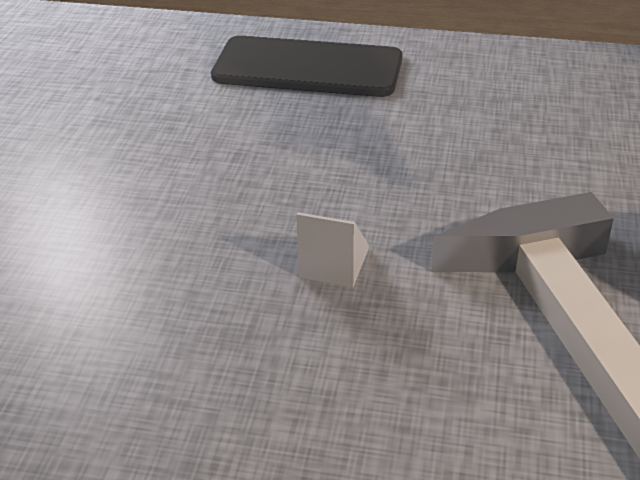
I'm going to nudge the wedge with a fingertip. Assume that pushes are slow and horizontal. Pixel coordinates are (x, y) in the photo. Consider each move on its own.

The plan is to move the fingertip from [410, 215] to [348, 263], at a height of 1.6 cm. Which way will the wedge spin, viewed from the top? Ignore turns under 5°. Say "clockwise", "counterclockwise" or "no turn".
clockwise

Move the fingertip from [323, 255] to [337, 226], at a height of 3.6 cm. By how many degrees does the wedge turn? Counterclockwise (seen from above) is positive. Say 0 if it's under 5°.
36
